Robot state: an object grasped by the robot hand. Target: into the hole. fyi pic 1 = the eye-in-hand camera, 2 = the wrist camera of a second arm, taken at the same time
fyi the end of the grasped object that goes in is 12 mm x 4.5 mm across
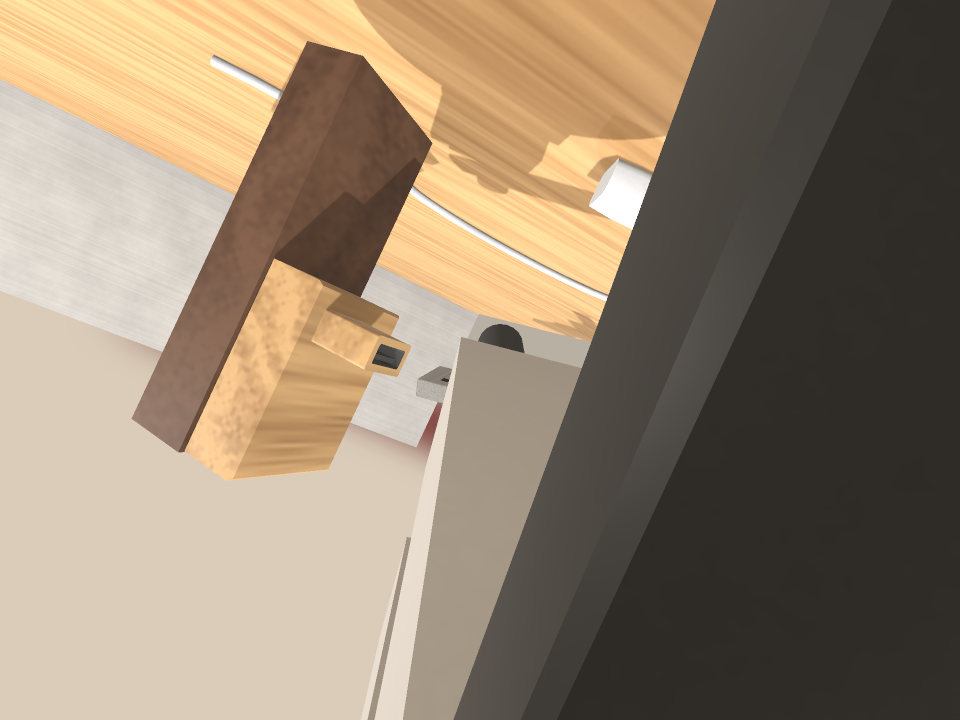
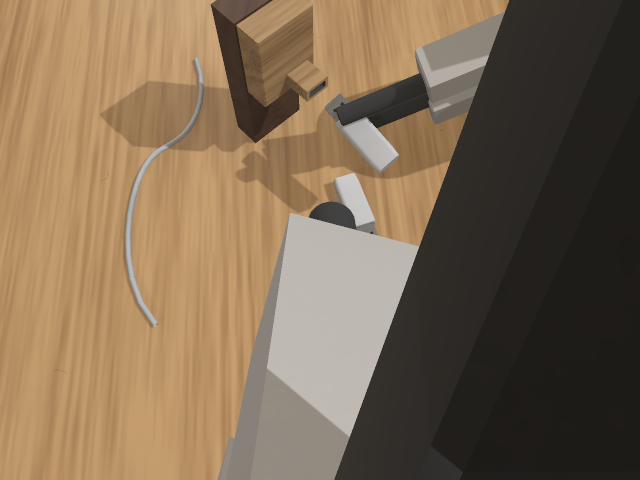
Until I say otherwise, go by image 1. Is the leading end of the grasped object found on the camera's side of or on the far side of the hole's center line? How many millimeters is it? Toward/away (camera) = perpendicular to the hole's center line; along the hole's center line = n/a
0 mm
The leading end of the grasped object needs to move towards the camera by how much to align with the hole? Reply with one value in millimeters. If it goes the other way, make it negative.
0
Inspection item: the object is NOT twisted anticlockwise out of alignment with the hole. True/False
False
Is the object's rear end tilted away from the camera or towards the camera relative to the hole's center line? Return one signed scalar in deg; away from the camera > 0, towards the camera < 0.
2
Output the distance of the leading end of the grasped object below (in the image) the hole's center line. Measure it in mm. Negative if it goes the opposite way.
1
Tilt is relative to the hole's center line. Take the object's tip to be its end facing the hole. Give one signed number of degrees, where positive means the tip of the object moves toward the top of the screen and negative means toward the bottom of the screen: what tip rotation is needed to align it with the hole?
12
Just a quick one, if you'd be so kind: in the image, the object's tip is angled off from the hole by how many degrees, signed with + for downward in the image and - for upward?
+12°
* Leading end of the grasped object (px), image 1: [427, 380]
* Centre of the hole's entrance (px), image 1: [389, 357]
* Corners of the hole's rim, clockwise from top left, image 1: [380, 343], [405, 351], [397, 369], [371, 363]
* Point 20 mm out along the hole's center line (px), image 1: [455, 391]
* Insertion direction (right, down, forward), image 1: [-0.85, -0.40, 0.34]
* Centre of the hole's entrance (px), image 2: [317, 89]
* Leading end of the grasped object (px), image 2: [332, 101]
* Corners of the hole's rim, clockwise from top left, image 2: [309, 92], [325, 80], [325, 86], [309, 98]
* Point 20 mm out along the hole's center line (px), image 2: [341, 109]
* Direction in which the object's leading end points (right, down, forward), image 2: [-0.64, -0.76, 0.12]
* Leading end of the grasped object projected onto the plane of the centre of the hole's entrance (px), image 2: [317, 88]
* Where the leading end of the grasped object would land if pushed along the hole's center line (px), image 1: [387, 359]
